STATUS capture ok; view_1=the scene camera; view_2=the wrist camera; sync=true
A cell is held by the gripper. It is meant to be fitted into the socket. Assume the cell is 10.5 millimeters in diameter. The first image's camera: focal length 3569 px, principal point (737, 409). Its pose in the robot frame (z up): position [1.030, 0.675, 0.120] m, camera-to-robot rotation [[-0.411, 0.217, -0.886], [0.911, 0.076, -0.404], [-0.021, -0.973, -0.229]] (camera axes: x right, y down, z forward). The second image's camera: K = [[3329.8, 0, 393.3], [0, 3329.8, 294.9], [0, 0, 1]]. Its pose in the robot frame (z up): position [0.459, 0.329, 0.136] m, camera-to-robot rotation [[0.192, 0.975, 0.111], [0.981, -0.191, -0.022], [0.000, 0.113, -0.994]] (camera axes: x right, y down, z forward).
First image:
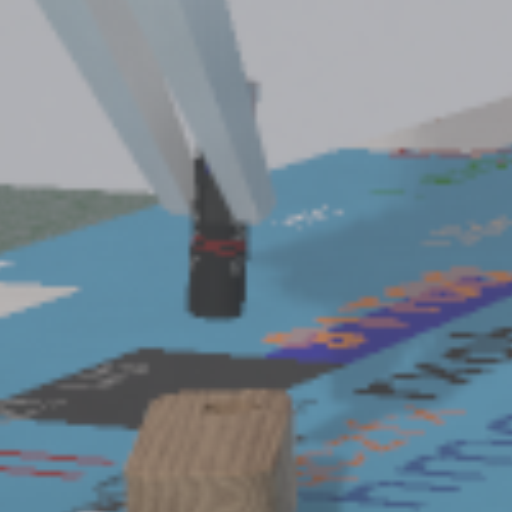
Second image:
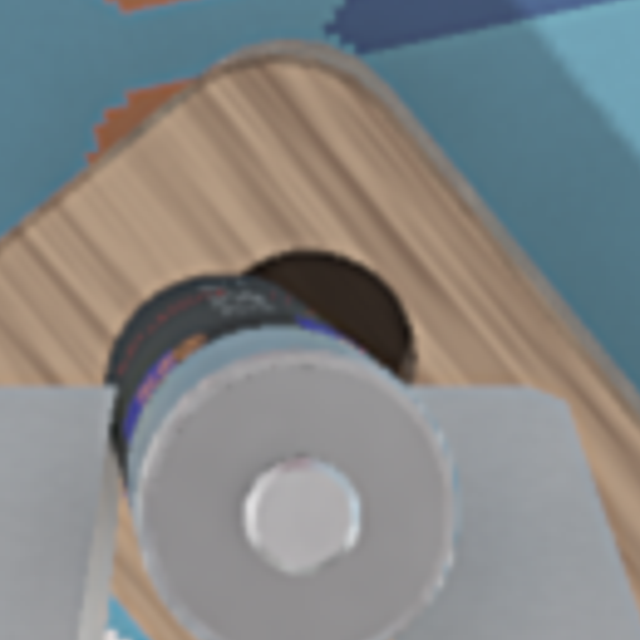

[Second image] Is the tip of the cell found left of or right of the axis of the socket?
left

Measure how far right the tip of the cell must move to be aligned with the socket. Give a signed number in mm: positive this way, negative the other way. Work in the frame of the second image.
3.5

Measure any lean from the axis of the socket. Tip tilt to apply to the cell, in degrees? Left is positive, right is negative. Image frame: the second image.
-6°

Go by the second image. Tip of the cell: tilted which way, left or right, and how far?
6° to the left

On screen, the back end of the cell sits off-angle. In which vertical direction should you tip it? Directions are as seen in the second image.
Down

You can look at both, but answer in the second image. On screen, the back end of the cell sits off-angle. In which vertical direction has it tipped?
Up

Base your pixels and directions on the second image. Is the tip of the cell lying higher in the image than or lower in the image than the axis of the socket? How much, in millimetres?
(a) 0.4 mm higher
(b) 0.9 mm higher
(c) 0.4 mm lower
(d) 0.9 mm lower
b
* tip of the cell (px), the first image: (215, 313)
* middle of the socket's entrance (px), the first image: (230, 407)
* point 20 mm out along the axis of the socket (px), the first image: (224, 301)
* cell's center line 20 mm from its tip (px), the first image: (221, 208)
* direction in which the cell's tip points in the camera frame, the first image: [-0.10, 0.96, 0.25]
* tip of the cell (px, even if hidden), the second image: (220, 387)
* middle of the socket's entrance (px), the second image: (308, 357)
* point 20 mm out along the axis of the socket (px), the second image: (297, 416)
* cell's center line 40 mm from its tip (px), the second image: (290, 496)
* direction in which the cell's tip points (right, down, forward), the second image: [-0.11, -0.06, 0.99]
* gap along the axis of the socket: 17.2 mm
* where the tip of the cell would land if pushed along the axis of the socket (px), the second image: (237, 339)
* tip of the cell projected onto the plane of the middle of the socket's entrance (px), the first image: (220, 404)

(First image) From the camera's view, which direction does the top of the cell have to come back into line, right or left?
Left

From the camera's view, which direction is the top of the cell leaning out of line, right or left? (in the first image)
Right
